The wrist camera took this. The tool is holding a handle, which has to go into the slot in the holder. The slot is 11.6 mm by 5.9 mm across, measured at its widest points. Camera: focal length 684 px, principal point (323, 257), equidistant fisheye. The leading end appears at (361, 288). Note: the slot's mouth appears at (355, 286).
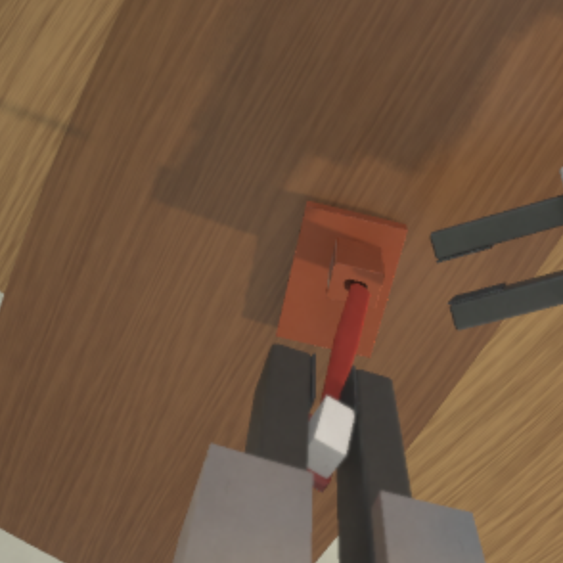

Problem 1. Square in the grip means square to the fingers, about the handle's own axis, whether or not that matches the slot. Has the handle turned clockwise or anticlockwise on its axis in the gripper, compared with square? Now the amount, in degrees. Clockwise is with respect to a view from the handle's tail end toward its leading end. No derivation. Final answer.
11° clockwise

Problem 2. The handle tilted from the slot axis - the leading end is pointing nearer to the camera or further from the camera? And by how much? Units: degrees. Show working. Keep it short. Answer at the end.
Leading end at (361, 288)
50 mm back along its center line: (347, 337)
If it were straight, that would be at (361, 341)
The difference has a component of 3.9 px nearer to the camera
At about 2.47 px/mm, that's 3.9 / 2.47 = 1.6 mm
Its tail end leans asin(1.6 / 50) = 2° that way, so its leading end points further from the camera
Answer: 2° further

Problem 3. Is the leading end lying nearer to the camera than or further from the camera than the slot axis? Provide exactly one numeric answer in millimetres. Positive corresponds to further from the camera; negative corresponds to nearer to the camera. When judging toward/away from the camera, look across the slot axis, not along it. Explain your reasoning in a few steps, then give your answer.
Leading end at (361, 288), slot at (355, 286)
Gap along the axis ≈ 22.9 mm
Pushed straight in, it lands at (361, 268)
Its miss has a component of 17.4 px nearer to the camera
Scale that way ≈ 2.02 px/mm
Offset = 17.4 / 2.02 = 8.6 mm
Answer: -8.6
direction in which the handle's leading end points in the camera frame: [0.15, -0.31, 0.94]
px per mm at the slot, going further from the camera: 2.0
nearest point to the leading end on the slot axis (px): (354, 306)
